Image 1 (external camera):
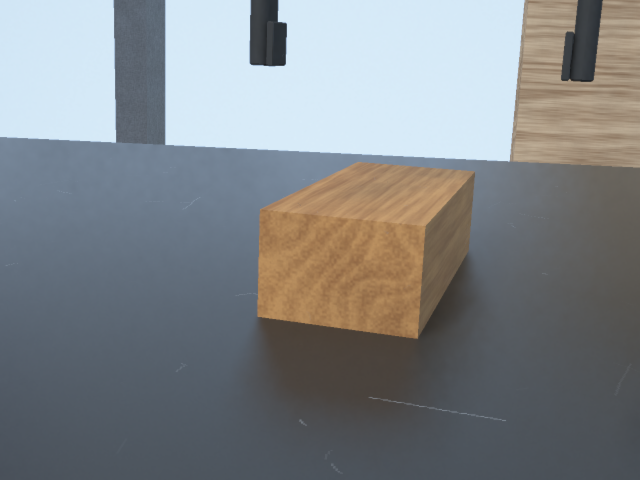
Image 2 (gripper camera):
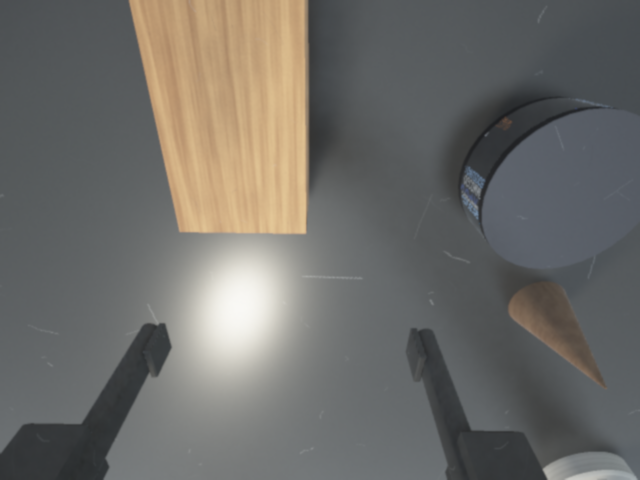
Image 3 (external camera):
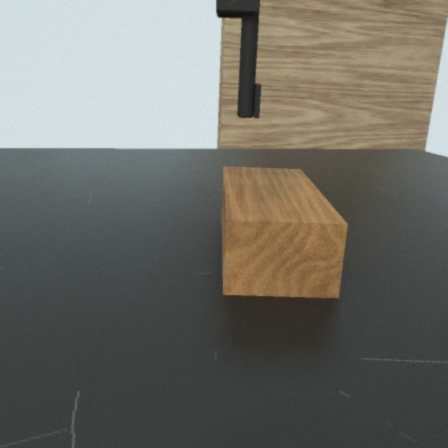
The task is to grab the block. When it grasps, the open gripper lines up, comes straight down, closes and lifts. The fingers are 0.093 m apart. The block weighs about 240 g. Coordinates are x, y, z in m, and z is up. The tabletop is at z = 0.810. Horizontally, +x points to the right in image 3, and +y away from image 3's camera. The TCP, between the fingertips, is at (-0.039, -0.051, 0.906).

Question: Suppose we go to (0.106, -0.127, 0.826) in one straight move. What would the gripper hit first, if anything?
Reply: The cone
